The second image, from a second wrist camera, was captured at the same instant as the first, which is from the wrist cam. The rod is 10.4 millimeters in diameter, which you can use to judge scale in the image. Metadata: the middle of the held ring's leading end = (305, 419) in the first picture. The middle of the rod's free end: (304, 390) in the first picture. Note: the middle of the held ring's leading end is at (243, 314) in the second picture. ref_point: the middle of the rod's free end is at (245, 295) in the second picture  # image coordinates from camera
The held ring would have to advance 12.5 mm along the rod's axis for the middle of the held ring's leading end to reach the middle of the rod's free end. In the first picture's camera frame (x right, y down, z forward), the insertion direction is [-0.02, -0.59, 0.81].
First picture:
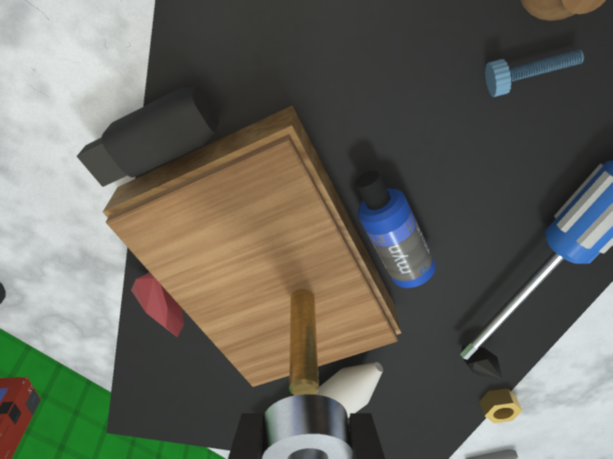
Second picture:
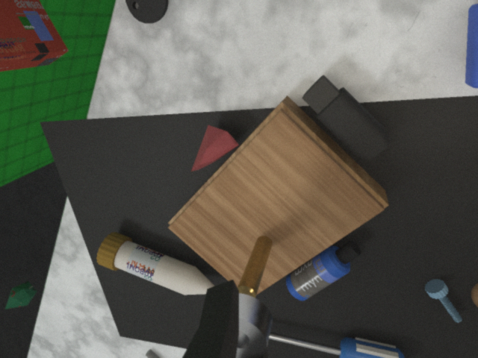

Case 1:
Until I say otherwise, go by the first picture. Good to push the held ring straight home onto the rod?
No. Tilt the held ring's back end 2.3° to the left, pivoting on its leading end. Shift the held ring 2.9 mm further from the camera. Then guide it straight on.
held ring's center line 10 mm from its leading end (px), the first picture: (307, 448)
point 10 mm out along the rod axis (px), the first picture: (304, 417)
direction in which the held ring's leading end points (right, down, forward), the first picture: [-0.06, -0.59, 0.81]
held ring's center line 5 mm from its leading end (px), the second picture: (241, 323)
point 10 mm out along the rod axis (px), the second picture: (239, 310)
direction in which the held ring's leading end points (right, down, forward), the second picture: [0.27, -0.45, 0.85]
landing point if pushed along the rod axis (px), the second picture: (250, 295)
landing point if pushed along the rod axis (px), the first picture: (304, 385)
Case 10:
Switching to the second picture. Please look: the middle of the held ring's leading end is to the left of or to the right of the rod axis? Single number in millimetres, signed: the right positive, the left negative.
2.4
